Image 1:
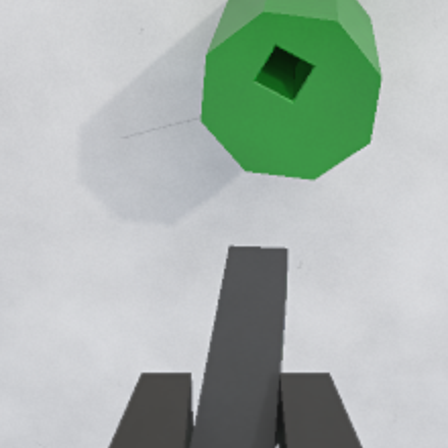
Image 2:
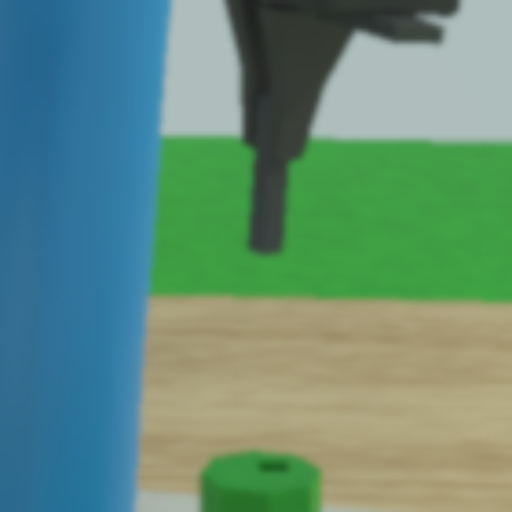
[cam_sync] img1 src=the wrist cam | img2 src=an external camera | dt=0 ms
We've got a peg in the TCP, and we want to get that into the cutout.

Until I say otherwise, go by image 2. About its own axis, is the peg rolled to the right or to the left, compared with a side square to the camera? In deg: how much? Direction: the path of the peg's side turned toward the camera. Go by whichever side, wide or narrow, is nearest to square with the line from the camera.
Hard to tell from this view: somewhere between 10 degrees right and 75 degrees right. I'd look again from closer, or from another side.
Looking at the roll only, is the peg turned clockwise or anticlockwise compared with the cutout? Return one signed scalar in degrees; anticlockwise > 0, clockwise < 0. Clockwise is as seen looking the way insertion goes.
28
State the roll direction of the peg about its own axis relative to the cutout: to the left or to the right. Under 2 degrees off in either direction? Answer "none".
Right
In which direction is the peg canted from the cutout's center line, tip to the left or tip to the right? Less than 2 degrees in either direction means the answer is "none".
Left
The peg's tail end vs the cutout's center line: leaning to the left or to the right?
Right
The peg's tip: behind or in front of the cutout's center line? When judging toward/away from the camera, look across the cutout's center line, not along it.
In front
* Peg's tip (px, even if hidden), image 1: [258, 270]
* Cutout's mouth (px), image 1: [284, 74]
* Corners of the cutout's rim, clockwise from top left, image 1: [275, 46], [314, 67], [292, 101], [254, 81]
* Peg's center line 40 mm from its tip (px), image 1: [237, 436]
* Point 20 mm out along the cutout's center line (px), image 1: [280, 105]
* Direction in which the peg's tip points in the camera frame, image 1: [0.08, -0.58, 0.81]
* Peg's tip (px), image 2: [265, 252]
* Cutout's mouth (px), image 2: [273, 466]
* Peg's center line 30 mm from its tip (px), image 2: [271, 165]
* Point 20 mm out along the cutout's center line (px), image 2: [274, 412]
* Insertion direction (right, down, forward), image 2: [-0.01, 0.97, 0.24]
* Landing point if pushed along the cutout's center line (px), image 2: [260, 468]
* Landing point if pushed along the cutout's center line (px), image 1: [280, 94]
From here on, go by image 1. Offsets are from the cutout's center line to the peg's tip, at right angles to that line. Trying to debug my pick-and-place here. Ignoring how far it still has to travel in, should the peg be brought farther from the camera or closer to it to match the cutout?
Closer
